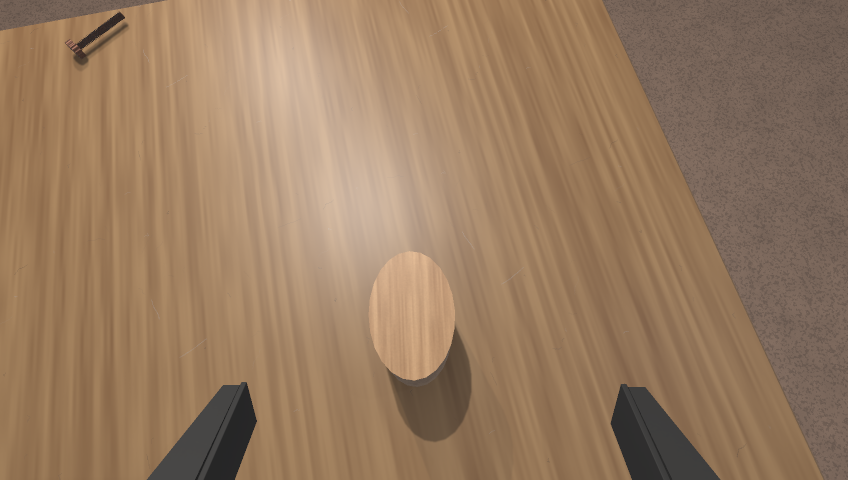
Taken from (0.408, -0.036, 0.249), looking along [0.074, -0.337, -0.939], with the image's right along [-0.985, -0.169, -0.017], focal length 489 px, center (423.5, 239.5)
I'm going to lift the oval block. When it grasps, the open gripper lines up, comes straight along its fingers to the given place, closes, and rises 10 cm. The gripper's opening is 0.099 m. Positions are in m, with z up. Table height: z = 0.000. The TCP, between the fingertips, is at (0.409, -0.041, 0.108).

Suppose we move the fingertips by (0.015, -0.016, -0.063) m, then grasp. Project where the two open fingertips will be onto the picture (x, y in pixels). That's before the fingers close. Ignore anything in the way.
(282, 360) and (525, 361)

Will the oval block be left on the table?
Yes
